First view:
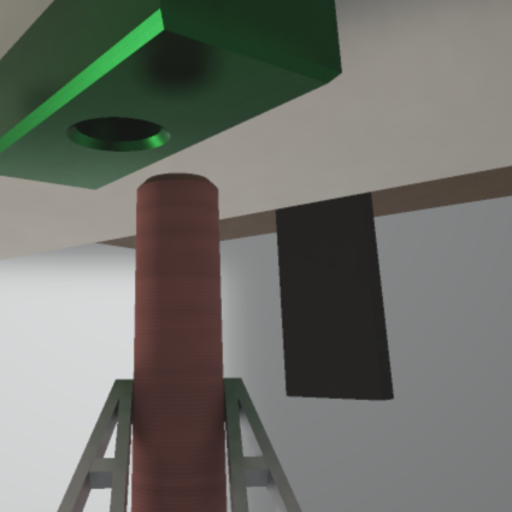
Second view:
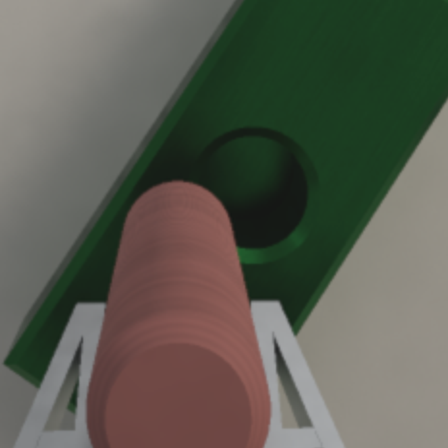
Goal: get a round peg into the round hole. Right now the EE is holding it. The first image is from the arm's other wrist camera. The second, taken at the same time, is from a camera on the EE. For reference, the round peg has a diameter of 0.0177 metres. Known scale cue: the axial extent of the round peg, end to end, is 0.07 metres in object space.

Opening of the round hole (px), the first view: (118, 135)
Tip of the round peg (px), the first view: (177, 181)
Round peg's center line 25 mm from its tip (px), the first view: (178, 299)
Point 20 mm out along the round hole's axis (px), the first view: (116, 222)
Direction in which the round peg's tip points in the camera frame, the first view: [-0.01, -0.94, 0.33]
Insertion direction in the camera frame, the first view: [-0.01, -0.94, 0.33]
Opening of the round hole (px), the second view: (253, 194)
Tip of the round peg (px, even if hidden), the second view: (177, 234)
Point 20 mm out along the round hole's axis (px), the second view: (263, 221)
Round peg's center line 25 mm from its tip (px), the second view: (177, 278)
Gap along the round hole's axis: 11.9 mm
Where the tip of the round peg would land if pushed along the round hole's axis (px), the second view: (177, 217)
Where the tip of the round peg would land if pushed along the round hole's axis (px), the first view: (177, 129)
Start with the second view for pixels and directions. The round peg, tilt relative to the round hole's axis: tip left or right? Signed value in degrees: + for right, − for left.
0
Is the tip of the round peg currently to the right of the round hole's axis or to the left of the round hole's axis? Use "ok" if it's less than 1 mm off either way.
Left
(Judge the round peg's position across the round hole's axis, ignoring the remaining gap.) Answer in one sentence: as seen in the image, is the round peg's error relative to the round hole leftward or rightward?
Its error is leftward.
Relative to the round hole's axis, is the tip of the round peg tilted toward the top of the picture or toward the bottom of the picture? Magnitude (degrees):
0°
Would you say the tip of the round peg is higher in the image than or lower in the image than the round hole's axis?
Lower
